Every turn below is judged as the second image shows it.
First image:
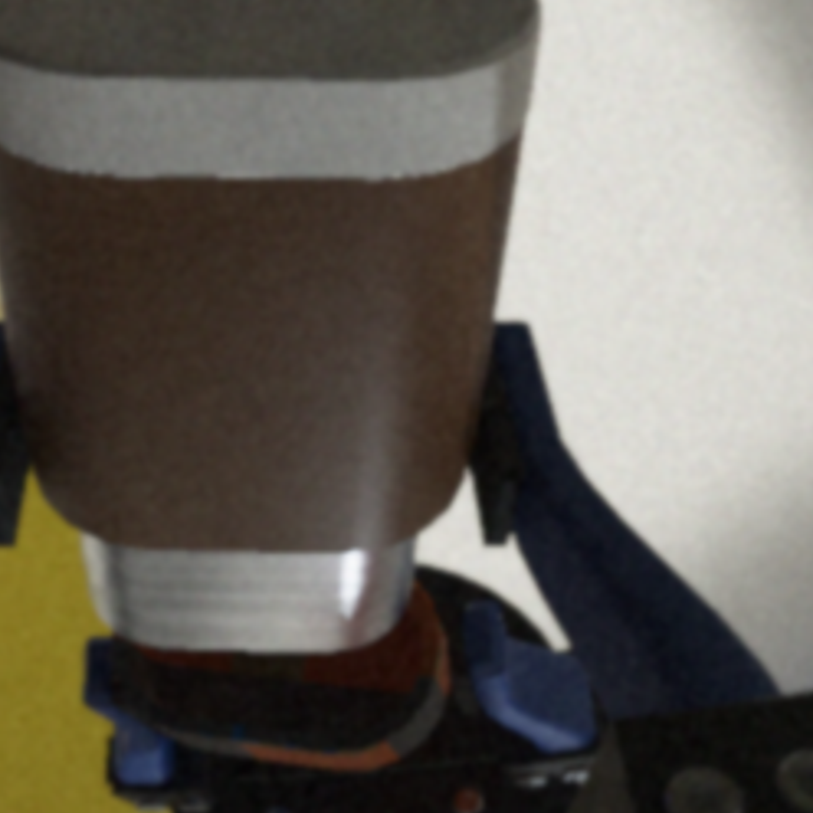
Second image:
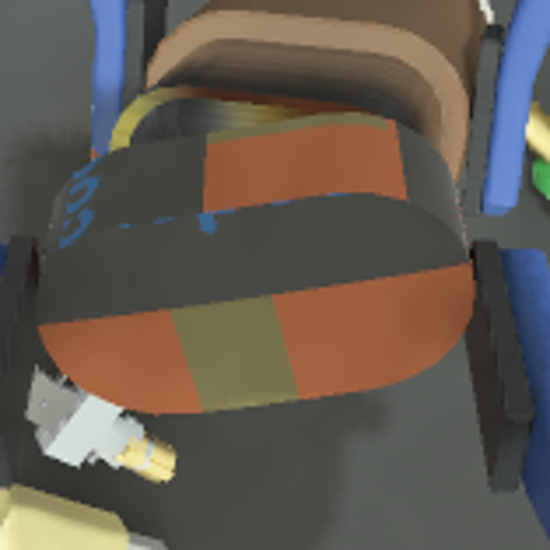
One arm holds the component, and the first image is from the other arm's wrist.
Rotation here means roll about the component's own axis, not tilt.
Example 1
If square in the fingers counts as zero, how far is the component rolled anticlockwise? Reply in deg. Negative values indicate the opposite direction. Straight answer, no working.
12

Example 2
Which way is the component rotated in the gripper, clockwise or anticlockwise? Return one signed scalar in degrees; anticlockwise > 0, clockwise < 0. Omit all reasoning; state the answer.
12
